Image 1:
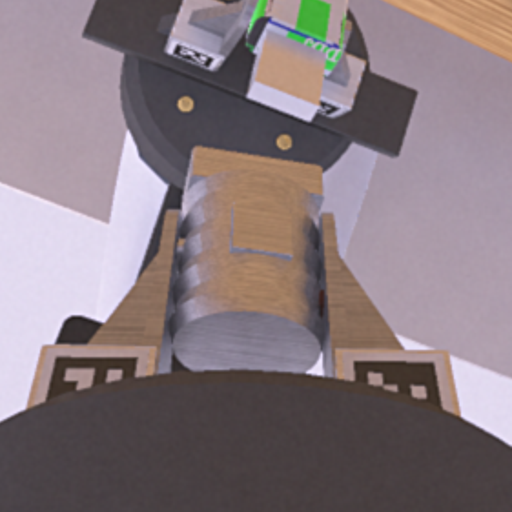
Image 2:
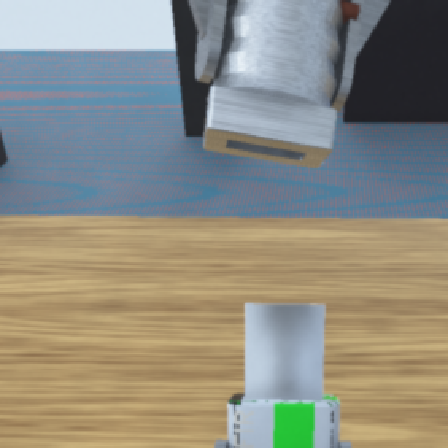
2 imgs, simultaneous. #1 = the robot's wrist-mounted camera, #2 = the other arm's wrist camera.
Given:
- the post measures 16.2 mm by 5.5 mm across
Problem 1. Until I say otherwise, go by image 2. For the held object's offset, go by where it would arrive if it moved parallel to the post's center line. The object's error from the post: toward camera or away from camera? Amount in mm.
Away from camera, 5.2 mm.
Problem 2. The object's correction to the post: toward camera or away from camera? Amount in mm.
Toward camera, 5.2 mm.
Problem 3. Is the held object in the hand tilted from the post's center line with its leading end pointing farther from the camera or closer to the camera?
closer
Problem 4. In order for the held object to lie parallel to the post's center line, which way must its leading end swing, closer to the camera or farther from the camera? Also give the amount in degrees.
farther, 7°
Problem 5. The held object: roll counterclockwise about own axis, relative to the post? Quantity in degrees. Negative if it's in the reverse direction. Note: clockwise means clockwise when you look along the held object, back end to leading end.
10
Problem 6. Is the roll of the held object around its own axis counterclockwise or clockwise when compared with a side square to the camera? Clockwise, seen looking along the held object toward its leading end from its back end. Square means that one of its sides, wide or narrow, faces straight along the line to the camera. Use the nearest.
counterclockwise
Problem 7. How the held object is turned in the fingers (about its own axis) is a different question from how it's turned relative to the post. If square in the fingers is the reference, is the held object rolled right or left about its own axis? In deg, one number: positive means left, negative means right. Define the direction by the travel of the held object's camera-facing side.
11
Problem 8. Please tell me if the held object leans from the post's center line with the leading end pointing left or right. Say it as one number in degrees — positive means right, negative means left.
-6
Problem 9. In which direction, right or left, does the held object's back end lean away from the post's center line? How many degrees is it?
right, 6°
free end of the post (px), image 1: (282, 101)
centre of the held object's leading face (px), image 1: (251, 182)
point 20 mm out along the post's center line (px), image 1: (270, 164)
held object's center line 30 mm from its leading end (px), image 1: (248, 305)
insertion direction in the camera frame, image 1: [0.14, -0.71, 0.70]
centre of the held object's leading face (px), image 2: (265, 150)
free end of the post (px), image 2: (285, 303)
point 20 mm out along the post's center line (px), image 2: (286, 204)
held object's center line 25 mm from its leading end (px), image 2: (279, 28)
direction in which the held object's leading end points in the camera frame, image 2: [-0.12, 0.99, 0.03]
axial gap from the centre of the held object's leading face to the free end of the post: 31.4 mm
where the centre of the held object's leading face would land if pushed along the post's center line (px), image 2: (264, 302)
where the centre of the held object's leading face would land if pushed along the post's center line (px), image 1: (273, 80)
